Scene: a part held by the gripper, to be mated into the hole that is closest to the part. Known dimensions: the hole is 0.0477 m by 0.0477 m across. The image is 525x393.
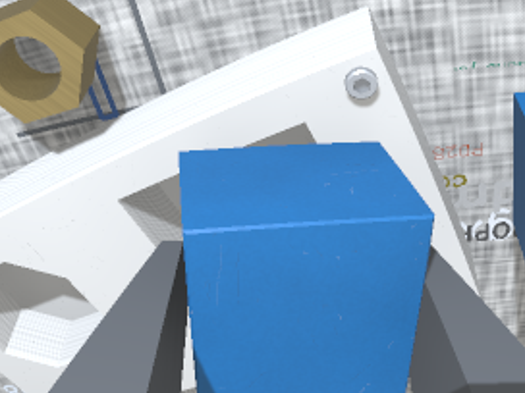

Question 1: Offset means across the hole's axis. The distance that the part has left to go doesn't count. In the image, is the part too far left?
No

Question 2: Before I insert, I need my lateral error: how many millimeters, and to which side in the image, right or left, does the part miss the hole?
5 mm, right

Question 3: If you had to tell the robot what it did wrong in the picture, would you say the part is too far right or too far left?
I'd say it's too far right.

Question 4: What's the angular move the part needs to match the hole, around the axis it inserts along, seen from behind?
27.8 degrees counterclockwise

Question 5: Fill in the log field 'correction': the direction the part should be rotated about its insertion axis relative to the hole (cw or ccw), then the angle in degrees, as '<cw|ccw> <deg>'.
ccw 27.8

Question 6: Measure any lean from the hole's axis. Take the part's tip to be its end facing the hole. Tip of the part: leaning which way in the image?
Left

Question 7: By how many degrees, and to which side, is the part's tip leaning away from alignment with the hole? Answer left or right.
10.3 degrees, left

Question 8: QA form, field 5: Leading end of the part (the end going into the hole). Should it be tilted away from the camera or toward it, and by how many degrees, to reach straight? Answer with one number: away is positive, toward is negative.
-12.8°

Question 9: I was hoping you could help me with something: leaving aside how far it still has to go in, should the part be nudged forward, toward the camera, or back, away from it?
back

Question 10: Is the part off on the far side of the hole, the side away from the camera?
No
